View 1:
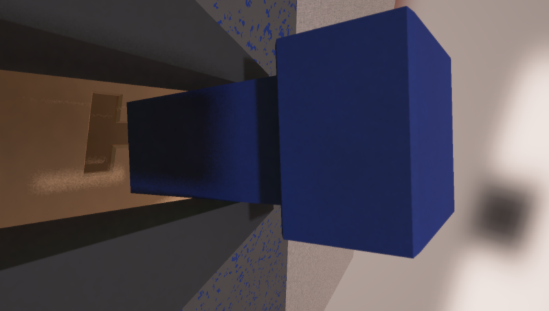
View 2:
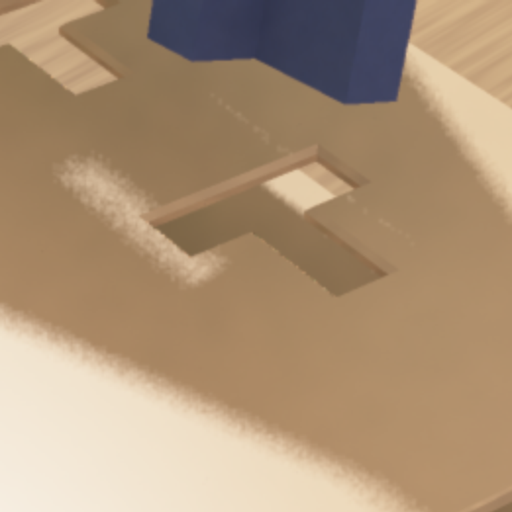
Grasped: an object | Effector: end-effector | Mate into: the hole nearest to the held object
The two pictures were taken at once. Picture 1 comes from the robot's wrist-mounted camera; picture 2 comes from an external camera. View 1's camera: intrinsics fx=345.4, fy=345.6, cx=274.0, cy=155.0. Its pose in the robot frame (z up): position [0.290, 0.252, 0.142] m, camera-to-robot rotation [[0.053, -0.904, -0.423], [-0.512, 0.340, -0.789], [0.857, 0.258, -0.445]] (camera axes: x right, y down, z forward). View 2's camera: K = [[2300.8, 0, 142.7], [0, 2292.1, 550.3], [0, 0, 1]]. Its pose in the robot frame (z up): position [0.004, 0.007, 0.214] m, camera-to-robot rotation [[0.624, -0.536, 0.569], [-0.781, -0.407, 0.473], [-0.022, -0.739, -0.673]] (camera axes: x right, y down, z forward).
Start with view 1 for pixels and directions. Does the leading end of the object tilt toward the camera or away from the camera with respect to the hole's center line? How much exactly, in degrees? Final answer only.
Away, 11.1 degrees

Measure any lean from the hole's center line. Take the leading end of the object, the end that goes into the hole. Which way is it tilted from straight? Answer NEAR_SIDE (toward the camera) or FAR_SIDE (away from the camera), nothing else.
FAR_SIDE

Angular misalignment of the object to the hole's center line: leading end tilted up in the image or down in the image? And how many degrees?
Down, 13.6 degrees

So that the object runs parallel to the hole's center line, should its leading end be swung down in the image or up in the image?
Up

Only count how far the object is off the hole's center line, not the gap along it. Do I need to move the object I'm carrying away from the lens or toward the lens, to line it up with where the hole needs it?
I need to move it away from the lens.

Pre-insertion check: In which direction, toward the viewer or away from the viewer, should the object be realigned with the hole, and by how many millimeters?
Away from the viewer, 2 mm

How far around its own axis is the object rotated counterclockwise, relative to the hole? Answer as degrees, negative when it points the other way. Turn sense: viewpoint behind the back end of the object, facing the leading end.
-0.2
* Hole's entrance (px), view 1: (125, 134)
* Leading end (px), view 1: (166, 146)
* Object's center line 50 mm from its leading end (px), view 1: (274, 141)
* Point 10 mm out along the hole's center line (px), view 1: (141, 140)
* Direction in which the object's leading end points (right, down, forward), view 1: [-0.82, 0.02, 0.57]
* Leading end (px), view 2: (300, 67)
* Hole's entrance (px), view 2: (296, 229)
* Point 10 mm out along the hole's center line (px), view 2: (298, 171)
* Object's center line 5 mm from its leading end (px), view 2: (306, 32)
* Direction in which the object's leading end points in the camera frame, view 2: [-0.15, 0.88, 0.46]
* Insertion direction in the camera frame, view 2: [0.02, 0.74, 0.67]
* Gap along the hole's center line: 2.6 cm
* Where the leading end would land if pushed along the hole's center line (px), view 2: (296, 220)
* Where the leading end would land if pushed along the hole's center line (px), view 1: (121, 131)

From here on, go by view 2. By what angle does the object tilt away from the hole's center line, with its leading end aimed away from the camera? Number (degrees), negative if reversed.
-15.3

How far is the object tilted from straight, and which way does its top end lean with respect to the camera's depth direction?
15.3 degrees, top end away from the camera
